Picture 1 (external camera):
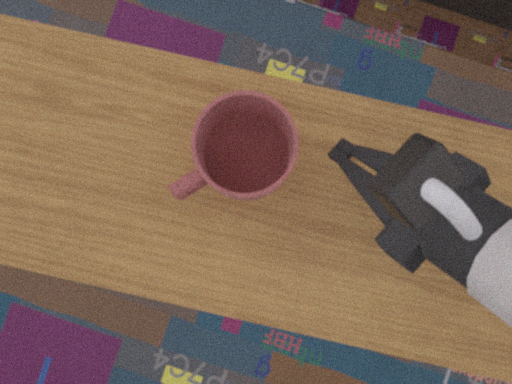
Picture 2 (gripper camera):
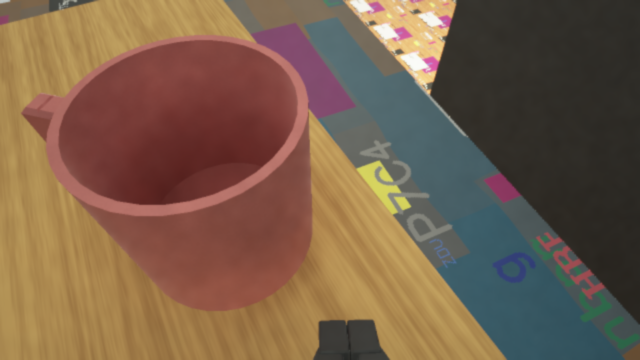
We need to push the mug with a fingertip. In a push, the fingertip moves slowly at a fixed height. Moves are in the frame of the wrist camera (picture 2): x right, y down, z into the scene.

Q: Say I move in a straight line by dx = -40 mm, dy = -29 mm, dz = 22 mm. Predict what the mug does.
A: It slides along with almost no turn.
